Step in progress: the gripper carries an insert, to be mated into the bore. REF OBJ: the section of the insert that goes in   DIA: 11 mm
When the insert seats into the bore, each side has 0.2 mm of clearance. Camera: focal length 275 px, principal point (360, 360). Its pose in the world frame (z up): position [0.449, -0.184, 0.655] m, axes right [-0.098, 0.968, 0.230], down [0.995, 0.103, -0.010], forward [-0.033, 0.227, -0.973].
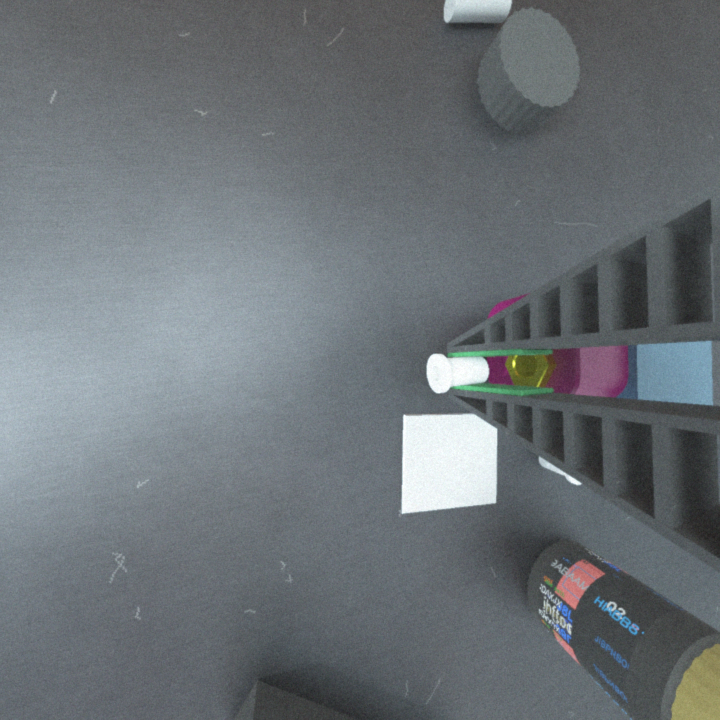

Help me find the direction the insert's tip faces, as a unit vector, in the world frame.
[-0.18, 0.98, 0.00]
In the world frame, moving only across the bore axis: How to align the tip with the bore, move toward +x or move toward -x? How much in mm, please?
-x, 1.6 mm
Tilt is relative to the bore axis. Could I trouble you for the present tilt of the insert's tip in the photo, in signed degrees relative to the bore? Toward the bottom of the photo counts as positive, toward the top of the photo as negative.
-4°
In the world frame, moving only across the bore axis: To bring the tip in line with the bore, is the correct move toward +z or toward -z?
-z
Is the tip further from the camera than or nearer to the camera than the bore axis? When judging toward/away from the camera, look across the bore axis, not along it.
Nearer
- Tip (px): (479, 369)
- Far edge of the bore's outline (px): (513, 364)
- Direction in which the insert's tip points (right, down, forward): [0.97, -0.08, 0.23]
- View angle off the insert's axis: 54 degrees
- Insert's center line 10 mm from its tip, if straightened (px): (456, 369)
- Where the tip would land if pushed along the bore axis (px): (526, 368)
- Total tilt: 4 degrees
